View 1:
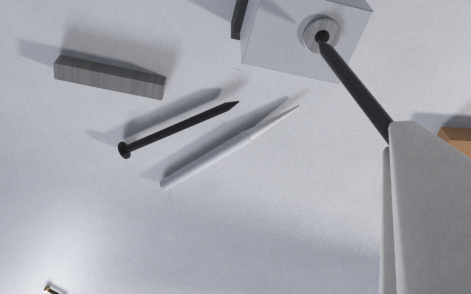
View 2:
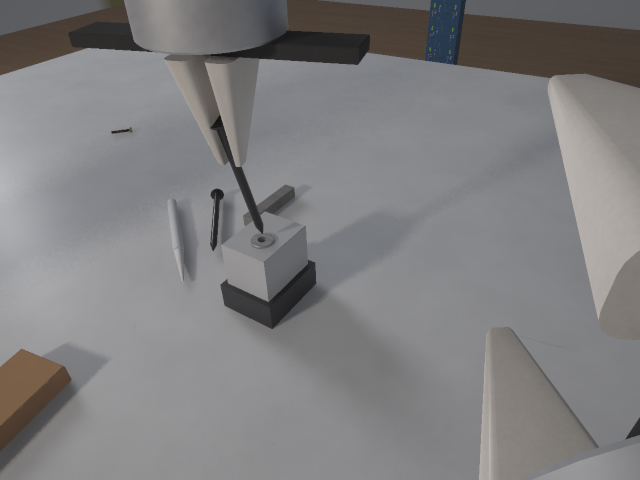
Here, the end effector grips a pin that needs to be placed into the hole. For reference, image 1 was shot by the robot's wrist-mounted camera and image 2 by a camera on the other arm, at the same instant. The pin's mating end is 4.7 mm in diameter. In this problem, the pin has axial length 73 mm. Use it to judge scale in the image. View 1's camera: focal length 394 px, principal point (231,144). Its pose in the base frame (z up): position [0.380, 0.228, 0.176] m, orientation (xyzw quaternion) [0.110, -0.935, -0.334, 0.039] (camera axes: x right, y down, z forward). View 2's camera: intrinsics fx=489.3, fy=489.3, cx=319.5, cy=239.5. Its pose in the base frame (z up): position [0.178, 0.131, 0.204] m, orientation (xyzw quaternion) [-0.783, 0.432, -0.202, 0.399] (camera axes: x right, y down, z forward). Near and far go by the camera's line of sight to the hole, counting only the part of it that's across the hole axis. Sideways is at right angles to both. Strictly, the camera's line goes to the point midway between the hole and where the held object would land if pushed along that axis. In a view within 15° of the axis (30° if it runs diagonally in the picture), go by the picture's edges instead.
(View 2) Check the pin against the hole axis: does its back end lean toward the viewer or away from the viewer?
Toward
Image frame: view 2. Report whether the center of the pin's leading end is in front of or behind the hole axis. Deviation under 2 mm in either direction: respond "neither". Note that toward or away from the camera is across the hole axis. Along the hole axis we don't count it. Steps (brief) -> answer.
View 2: leading end at (262,233), hole at (262,239)
View 1: leading end at (318,40), hole at (322,37)
Let g be the gap along the axis, d the offset away from view 2's camera, and s the offset to the right in view 2
s ≈ 0.7 mm
In view 2 it looks 3.2 mm out along the axis: 0.81 g + 0.59 d = 3.2
In view 1 it looks -1.5 mm across the axis (right is positive): -1.0 d - 0.01 s = -1.5
Solving: g = 2.9 mm, d = 1.5 mm
Answer: neither
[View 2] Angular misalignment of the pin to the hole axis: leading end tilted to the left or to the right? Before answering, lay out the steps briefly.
Leading end at (262,233)
50 mm back along its center line: (234,161)
If it were straight, that would be at (252,149)
The difference has a component of 18.9 px to the left
At about 2.13 px/mm, that's 18.9 / 2.13 = 8.9 mm
Its back end leans asin(8.9 / 50) = 10° that way, so its leading end points to the right
Answer: Right
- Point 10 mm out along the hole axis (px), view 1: (327,49)
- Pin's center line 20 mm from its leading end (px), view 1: (343,72)
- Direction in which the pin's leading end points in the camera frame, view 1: [-0.23, -0.67, 0.70]
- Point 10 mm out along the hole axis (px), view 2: (260,224)
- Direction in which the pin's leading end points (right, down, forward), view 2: [0.18, 0.66, 0.73]
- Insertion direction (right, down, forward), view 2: [0.03, 0.80, 0.60]
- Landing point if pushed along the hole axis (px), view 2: (263,237)
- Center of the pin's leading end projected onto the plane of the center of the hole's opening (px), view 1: (317,37)
